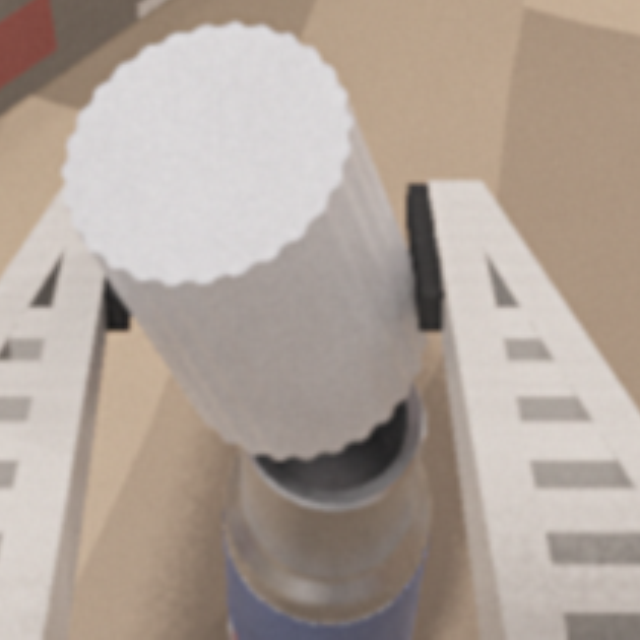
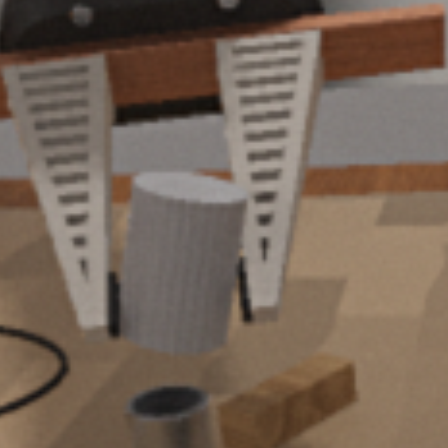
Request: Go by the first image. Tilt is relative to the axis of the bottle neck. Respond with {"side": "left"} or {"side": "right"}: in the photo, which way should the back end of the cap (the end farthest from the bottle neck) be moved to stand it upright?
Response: {"side": "right"}
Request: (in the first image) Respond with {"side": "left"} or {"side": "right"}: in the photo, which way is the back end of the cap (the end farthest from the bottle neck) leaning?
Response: {"side": "left"}
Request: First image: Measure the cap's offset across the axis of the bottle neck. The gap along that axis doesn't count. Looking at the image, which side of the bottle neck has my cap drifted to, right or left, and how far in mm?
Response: Left, 2.8 mm
